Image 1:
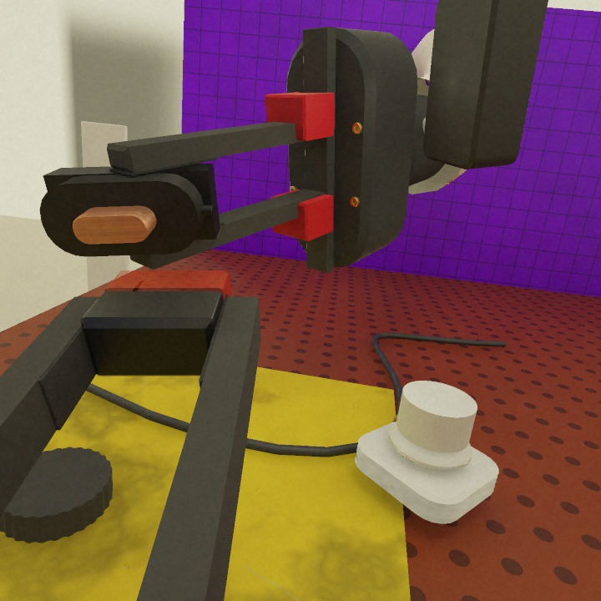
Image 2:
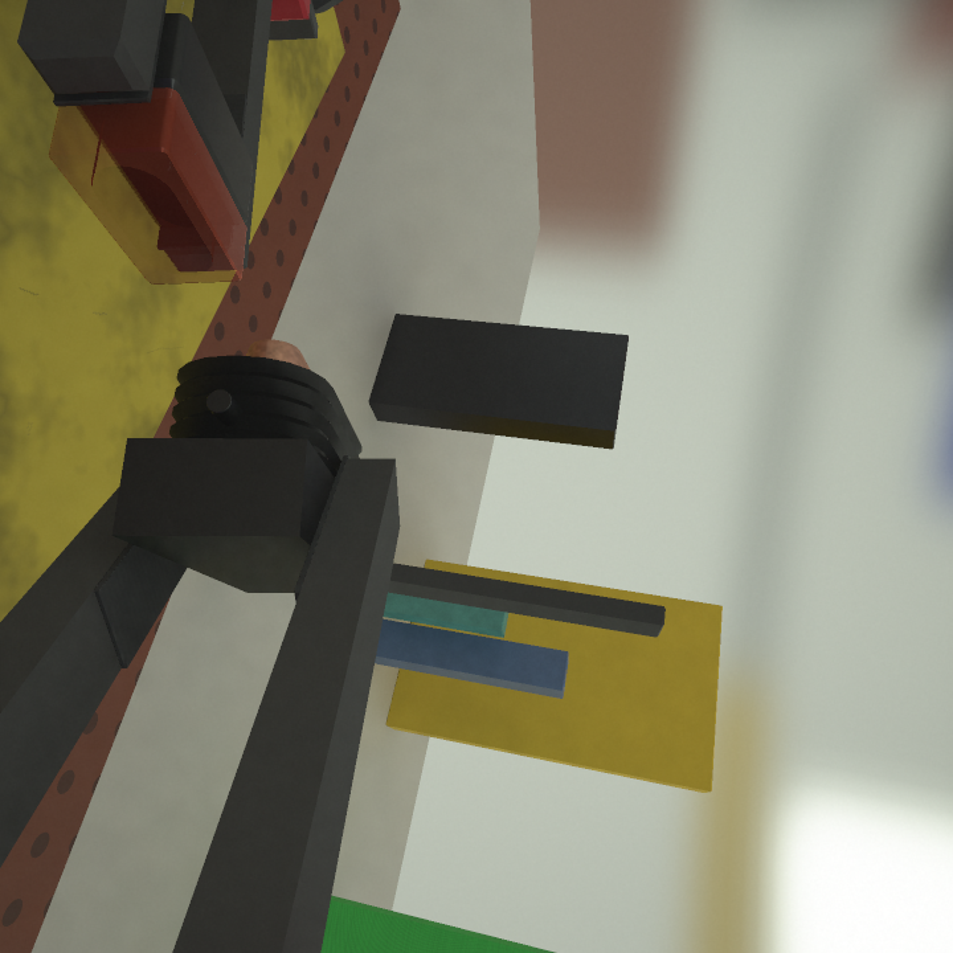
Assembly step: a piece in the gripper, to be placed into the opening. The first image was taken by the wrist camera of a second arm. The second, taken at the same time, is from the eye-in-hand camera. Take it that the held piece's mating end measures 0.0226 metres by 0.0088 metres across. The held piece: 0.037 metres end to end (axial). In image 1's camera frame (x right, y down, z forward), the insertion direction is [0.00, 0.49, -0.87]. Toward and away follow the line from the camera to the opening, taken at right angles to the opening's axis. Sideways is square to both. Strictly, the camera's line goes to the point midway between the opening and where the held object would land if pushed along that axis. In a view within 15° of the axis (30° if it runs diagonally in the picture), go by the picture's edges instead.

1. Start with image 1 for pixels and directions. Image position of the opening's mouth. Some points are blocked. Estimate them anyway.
(178, 296)
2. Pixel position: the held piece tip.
(109, 230)
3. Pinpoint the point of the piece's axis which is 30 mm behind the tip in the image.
(138, 203)
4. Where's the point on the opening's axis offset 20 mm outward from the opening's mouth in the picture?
(193, 267)
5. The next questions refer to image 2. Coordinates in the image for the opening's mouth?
(156, 226)
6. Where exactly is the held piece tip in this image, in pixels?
(286, 368)
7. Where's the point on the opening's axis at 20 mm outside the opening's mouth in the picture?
(140, 338)
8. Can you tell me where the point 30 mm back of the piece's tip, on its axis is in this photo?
(271, 531)
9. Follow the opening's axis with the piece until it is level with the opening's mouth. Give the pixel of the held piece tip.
(290, 301)
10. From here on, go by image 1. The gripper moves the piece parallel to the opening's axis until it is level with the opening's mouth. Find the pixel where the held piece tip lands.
(90, 247)
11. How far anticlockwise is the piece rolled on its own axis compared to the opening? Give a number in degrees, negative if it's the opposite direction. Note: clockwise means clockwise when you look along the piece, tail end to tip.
-1.2
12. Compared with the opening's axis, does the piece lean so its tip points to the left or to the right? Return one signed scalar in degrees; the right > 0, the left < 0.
+0.6
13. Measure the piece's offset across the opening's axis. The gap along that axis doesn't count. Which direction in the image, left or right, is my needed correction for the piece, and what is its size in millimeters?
Right, 26.3 mm
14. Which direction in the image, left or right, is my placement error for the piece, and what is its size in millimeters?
Left, 26.3 mm
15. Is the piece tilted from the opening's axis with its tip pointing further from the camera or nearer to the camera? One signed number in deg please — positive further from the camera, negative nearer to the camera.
-3.0
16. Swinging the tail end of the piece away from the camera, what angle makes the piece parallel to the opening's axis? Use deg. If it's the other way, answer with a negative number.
-3.0
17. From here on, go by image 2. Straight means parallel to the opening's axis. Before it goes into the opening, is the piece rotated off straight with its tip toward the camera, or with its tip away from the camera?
It's rotated with its tip toward the camera.
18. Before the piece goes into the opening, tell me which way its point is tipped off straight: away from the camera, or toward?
Toward
